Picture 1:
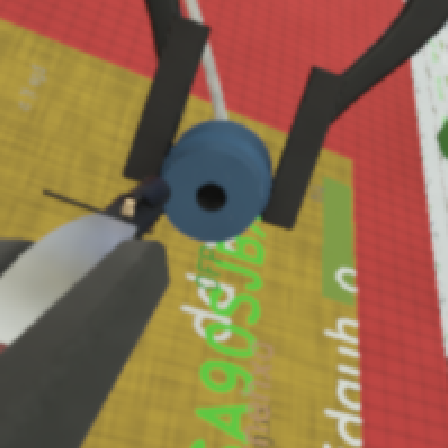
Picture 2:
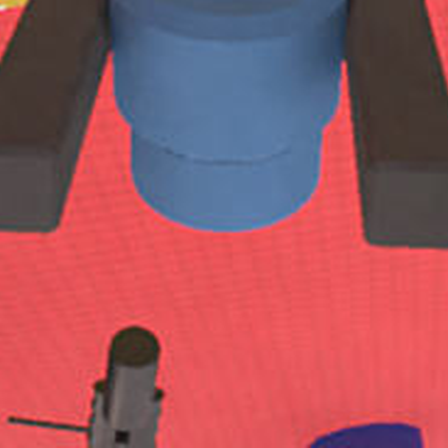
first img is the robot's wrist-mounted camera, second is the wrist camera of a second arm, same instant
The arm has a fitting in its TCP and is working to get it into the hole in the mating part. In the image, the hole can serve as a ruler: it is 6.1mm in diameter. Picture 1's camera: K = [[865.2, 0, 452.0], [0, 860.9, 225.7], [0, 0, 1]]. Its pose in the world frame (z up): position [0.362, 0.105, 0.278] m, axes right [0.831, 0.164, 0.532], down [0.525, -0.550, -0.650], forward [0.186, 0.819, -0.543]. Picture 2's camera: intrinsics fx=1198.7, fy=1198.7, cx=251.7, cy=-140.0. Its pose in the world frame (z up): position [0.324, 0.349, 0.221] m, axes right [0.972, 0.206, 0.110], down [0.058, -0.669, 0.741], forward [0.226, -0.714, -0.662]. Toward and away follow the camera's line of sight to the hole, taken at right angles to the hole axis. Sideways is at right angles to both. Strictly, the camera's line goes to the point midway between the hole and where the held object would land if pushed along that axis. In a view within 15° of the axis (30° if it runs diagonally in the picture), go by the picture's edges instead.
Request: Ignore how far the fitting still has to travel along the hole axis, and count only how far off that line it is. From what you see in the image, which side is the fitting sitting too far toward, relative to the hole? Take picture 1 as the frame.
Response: The left

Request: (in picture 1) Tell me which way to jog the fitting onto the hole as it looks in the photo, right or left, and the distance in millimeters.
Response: Right, 9 millimeters

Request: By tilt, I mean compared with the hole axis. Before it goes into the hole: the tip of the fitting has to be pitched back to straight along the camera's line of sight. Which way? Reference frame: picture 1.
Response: Away from the lens

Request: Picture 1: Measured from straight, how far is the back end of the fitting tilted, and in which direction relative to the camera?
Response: 5°, away from the camera

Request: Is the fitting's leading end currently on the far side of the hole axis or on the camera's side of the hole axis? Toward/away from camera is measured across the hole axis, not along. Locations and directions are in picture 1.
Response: Camera's side

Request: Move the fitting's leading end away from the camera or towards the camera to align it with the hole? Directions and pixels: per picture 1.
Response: Away

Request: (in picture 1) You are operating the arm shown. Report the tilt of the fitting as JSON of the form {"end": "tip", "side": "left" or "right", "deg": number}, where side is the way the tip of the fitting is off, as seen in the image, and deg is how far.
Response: {"end": "tip", "side": "right", "deg": 6}

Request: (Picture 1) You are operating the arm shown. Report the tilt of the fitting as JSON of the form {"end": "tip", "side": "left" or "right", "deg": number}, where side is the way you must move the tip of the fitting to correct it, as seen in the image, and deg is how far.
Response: {"end": "tip", "side": "left", "deg": 6}

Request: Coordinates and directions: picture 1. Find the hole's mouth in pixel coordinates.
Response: (211, 197)

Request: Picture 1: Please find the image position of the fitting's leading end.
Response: (155, 191)

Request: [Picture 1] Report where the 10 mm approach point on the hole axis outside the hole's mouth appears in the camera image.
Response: (205, 212)

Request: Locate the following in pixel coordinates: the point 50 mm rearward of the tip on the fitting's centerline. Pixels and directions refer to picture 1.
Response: (25, 320)

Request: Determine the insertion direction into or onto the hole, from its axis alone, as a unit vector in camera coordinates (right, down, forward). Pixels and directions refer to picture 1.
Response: [-0.16, -0.32, 0.93]

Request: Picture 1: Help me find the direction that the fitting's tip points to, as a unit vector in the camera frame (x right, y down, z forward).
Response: [-0.02, -0.34, 0.94]

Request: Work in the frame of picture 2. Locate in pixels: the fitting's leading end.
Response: (135, 346)

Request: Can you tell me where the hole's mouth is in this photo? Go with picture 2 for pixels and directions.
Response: (225, 165)

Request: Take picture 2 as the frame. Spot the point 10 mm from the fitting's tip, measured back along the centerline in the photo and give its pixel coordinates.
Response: (126, 406)

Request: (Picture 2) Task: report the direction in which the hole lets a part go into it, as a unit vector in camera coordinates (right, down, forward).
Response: [0.03, -0.90, -0.43]

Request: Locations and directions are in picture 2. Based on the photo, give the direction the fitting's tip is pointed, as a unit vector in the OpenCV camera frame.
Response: [0.14, -0.86, -0.49]

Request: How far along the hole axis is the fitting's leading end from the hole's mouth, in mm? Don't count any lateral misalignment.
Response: 21 mm

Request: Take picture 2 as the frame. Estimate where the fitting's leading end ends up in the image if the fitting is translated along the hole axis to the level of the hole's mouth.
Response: (131, 192)

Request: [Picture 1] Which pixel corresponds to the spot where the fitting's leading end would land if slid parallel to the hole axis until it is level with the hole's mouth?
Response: (172, 161)

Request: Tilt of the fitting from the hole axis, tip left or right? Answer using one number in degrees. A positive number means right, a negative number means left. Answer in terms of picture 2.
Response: 7

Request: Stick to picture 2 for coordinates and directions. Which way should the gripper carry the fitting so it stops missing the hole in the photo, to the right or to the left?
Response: It should carry it to the right.

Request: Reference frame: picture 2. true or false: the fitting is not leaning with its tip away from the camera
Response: true

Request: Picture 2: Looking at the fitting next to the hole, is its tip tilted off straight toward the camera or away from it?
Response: Its tip is tilted off toward the camera.
